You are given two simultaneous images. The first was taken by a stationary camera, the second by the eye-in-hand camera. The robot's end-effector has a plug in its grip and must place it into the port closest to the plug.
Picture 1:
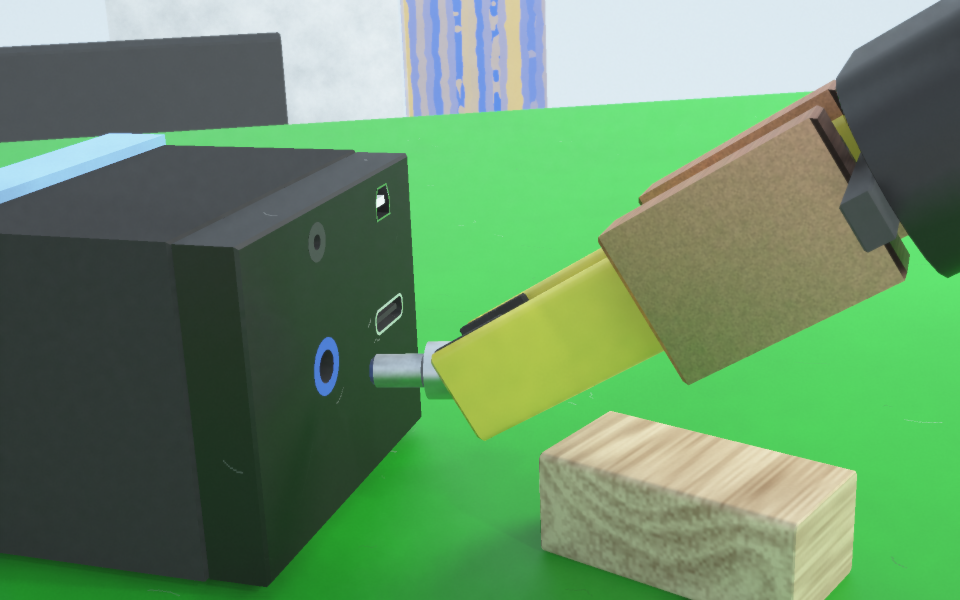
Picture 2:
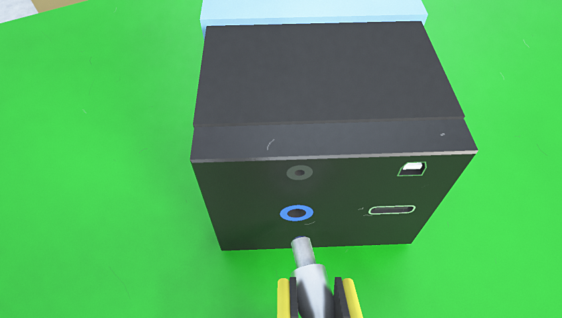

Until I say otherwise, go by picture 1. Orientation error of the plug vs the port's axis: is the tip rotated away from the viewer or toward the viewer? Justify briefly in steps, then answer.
Tip at (372, 370)
10 mm back along its center line: (412, 370)
If it were straight, that would be at (411, 373)
The difference has a component of 1.9 px away from the viewer
At about 1.45 px/mm, that's 1.9 / 1.45 = 1.3 mm
Its back end leans asin(1.3 / 10) = 7° that way, so its tip points toward the viewer
Answer: toward
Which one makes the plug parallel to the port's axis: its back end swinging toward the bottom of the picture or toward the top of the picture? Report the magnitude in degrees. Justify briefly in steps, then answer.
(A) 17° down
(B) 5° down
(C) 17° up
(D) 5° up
Tip at (372, 370)
10 mm back along its center line: (412, 370)
If it were straight, that would be at (411, 373)
The difference has a component of 3.5 px toward the top of the picture
At about 4.19 px/mm, that's 3.5 / 4.19 = 0.8 mm
Its back end leans asin(0.8 / 10) = 5° that way, so its tip points toward the bottom of the picture
Answer: B
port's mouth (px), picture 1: (326, 366)
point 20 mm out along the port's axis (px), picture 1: (403, 372)
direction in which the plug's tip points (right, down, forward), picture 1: [-0.99, 0.01, 0.17]
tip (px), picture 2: (299, 238)
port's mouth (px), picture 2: (296, 213)
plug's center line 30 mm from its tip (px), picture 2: (318, 313)
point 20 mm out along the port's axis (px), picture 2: (299, 258)
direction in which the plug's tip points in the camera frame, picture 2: [-0.19, -0.78, 0.60]
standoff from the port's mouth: 11.7 mm
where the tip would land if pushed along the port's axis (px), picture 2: (297, 213)
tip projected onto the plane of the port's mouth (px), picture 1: (327, 367)
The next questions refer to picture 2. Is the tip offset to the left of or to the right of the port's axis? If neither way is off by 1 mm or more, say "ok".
ok
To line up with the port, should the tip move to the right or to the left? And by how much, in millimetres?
left, 0.6 mm
